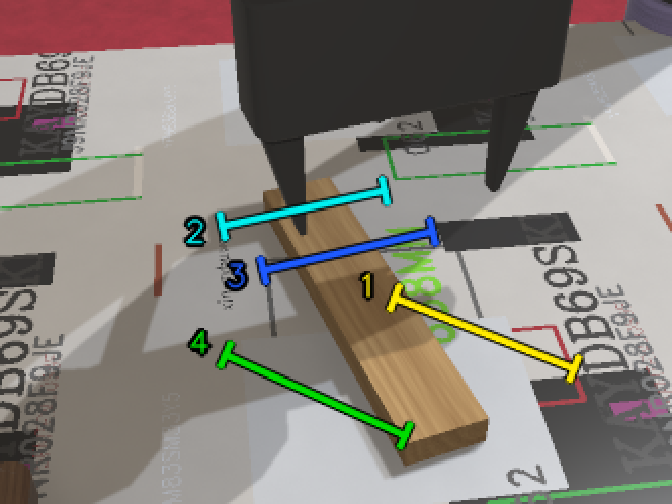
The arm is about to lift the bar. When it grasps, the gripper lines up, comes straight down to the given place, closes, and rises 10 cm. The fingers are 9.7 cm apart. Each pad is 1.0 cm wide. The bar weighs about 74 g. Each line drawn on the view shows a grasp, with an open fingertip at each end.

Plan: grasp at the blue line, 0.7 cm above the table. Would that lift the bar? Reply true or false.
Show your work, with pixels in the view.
Open fingertips: [263, 270] and [432, 231]
Way in: clear.
The fingers overlap it by 0.8 cm from their tips.
Width at the pads: 3.9 cm
Once gripped, the pads press on it head-on.
Weight: about 74 g
Center of mass: [362, 302], 4.2 cm horizontally from the middle of where it's gripped
The pads can hold that.
Answer: true
